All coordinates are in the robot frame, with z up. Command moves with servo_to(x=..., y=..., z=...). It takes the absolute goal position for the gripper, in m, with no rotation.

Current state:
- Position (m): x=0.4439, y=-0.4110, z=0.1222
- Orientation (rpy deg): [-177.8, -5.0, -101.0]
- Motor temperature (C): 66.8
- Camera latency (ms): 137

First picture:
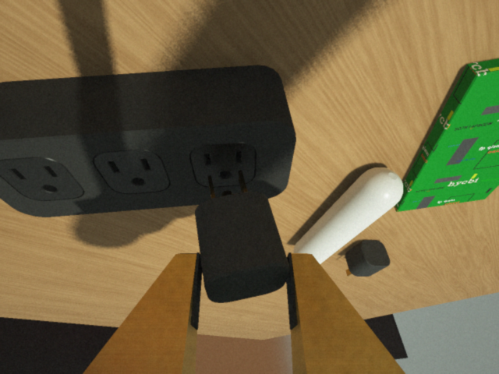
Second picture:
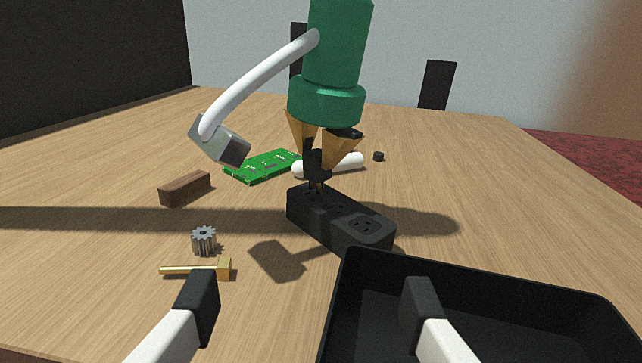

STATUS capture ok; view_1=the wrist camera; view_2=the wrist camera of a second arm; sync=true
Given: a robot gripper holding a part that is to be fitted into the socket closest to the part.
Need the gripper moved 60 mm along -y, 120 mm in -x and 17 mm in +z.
servo_to(x=0.3239, y=-0.4710, z=0.1392)
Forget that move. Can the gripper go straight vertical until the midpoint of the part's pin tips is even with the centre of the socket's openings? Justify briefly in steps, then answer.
Now at x=0.4439, y=-0.4110, z=0.1222
Move by x=0.0000, y=0.0000, z=-0.0046
x: 0.4439 + 0.0000 = 0.4439
y: -0.4110 + 0.0000 = -0.4110
z: 0.1222 - 0.0046 = 0.1176
=> servo_to(x=0.4439, y=-0.4110, z=0.1176)
